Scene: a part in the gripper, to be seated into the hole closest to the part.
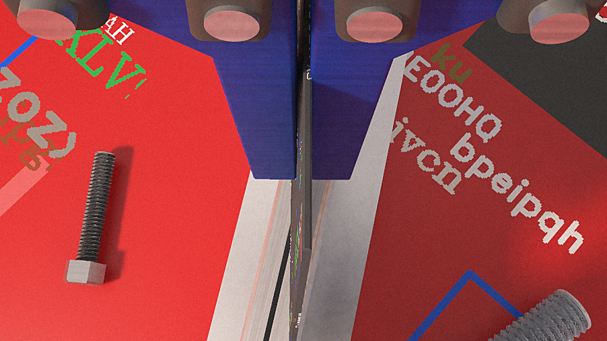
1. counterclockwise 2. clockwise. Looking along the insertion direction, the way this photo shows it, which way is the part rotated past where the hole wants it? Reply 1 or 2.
1
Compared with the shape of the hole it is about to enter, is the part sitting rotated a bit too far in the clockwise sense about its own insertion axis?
No
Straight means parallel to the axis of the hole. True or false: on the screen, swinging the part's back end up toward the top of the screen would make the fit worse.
True
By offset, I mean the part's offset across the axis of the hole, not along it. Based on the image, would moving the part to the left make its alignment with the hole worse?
No
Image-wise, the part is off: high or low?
High
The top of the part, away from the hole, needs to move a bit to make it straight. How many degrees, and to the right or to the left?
3.0° to the left
